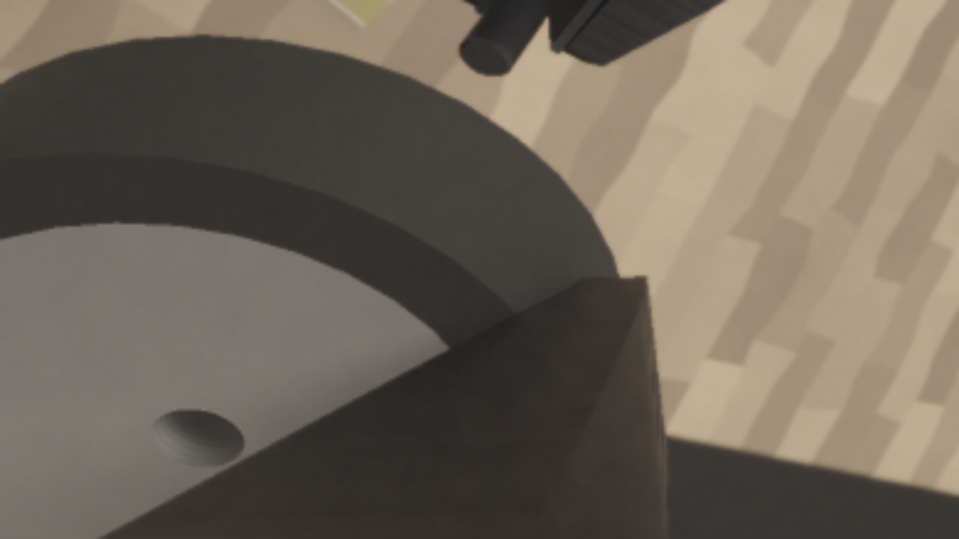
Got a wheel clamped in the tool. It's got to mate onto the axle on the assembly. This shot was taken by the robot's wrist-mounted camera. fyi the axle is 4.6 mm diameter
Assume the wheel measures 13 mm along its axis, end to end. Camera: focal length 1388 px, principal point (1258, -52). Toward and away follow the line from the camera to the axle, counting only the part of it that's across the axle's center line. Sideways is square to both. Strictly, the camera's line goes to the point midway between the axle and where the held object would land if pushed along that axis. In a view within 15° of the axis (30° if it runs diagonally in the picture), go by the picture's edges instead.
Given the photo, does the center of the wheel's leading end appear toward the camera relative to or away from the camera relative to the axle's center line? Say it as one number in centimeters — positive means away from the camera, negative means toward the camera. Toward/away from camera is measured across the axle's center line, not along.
+0.22

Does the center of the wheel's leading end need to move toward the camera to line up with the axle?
yes

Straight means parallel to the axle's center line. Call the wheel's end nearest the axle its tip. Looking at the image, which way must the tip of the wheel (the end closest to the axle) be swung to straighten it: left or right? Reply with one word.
right

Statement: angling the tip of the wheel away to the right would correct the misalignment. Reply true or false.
true

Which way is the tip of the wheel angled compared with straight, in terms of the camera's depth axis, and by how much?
Away from the camera, 12°

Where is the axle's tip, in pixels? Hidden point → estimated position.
(483, 60)

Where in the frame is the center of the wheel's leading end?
(292, 295)

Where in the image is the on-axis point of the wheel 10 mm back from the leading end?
(222, 401)

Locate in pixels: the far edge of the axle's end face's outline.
(473, 74)

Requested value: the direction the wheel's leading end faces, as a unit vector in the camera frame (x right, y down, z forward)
[-0.14, -0.49, 0.86]

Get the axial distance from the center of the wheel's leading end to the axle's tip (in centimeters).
2.48 cm

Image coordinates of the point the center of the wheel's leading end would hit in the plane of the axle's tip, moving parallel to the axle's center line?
(461, 66)
